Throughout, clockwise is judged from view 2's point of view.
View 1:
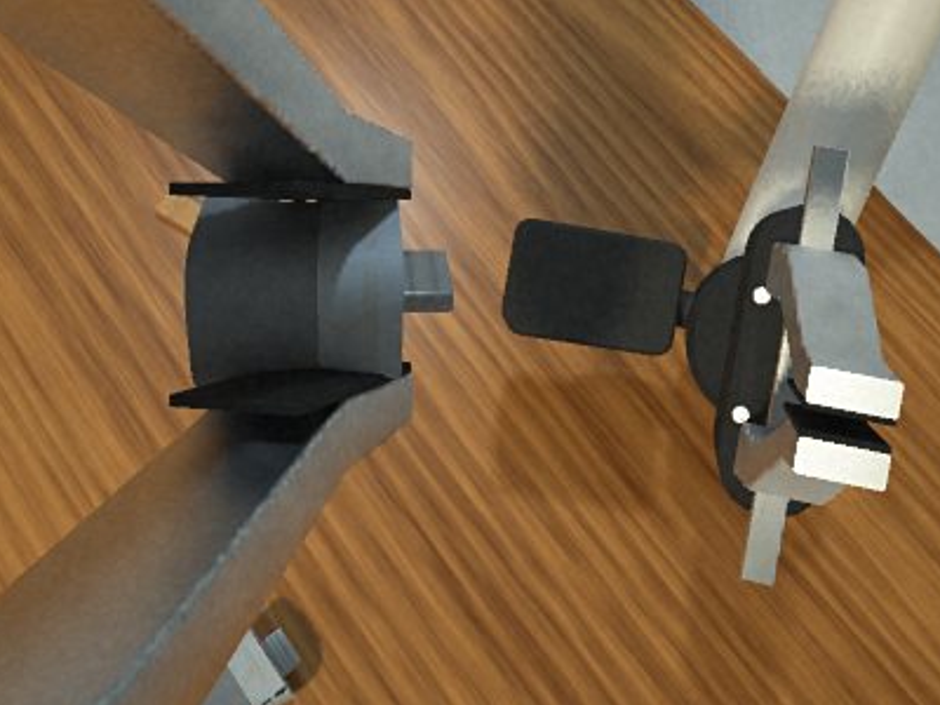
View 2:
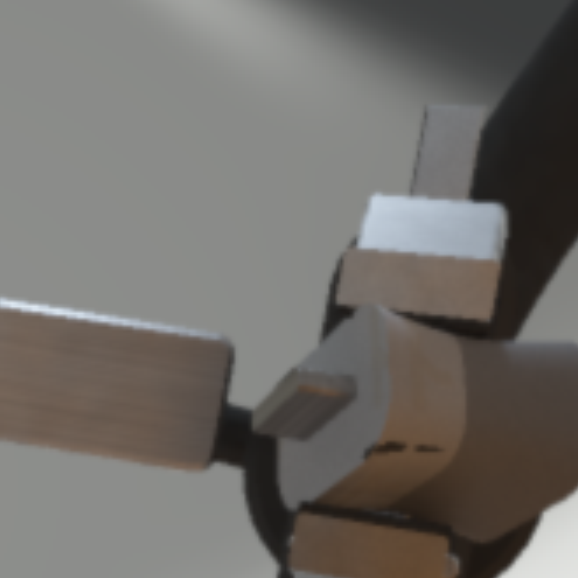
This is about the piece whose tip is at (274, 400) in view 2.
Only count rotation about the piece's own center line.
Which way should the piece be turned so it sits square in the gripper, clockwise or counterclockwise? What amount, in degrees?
Clockwise, 25.1°
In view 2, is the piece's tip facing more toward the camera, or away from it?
Toward
